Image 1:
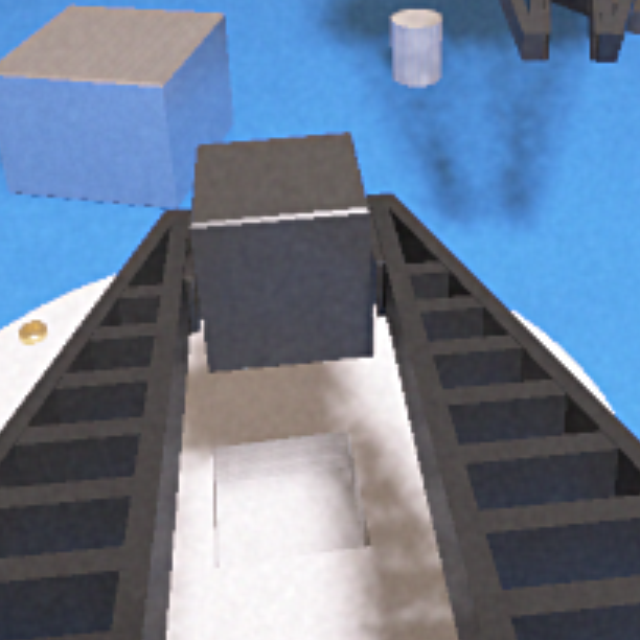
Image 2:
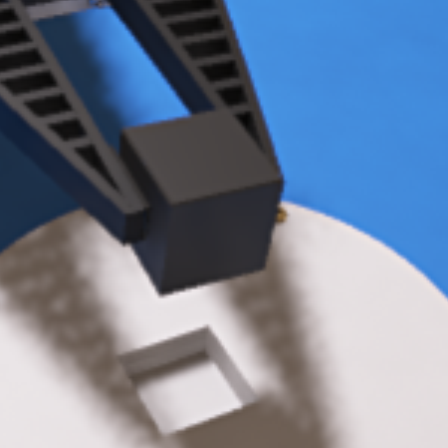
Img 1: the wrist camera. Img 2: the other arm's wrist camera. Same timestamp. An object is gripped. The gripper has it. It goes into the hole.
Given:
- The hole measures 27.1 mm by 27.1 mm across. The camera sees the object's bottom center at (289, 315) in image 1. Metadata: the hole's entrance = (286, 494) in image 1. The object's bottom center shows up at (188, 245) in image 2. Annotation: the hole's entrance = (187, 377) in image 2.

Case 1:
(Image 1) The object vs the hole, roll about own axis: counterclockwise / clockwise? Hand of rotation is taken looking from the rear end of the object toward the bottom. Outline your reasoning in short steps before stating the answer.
Across its bottom, its midline runs from (214, 323) to (363, 308)
Matched to the hole, that would run from (214, 325) to (362, 306)
So it's rolled about 3° clockwise
Final answer: clockwise
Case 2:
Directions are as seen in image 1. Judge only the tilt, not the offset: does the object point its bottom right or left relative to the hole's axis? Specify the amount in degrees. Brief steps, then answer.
Bottom at (289, 315)
20 mm back along its center line: (279, 209)
If it were straight, that would be at (282, 212)
The difference has a component of 2.0 px left
At about 6.56 px/mm, that's 2.0 / 6.56 = 0.3 mm
Its rear end leans asin(0.3 / 20) = 1° that way, so its bottom points right
Final answer: right, 1 degree
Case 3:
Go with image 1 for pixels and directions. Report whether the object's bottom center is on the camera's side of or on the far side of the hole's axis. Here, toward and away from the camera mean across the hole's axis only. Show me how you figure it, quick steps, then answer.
Image 1: bottom at (289, 315), hole at (286, 494)
Image 2: bottom at (188, 245), hole at (187, 377)
Let g be the gap along the axis, d the offset away from image 1's camera, and s the offset to the right in image 1
s ≈ 2.6 mm
In image 1 it looks 26.7 mm out along the axis: 0.66 g + 0.75 d - 0.01 s = 26.7
In image 2 it looks 28.7 mm out along the axis: 0.64 g - 0.66 d - 0.4 s = 28.7
Solving: g = 43.6 mm, d = -2.8 mm
Final answer: camera's side
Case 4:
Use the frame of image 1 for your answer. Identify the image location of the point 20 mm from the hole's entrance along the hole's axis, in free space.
(280, 413)
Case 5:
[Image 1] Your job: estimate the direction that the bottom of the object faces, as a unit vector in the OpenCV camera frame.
[0.05, 0.90, 0.43]
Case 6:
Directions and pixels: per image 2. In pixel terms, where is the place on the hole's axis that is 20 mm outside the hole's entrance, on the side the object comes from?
(194, 323)
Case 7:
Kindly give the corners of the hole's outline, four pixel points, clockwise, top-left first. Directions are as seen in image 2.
(115, 356), (208, 325), (259, 399), (163, 435)
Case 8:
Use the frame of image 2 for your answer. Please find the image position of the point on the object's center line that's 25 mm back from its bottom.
(201, 157)
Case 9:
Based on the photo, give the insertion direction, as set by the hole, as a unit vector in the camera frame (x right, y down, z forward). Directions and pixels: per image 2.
[0.02, 0.64, 0.77]
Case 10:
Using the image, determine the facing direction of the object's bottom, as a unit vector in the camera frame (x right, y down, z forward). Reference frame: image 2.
[0.00, 0.61, 0.79]
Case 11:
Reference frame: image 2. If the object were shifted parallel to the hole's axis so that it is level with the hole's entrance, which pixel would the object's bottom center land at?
(173, 372)
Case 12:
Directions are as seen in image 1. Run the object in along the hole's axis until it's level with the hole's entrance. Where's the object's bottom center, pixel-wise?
(301, 504)
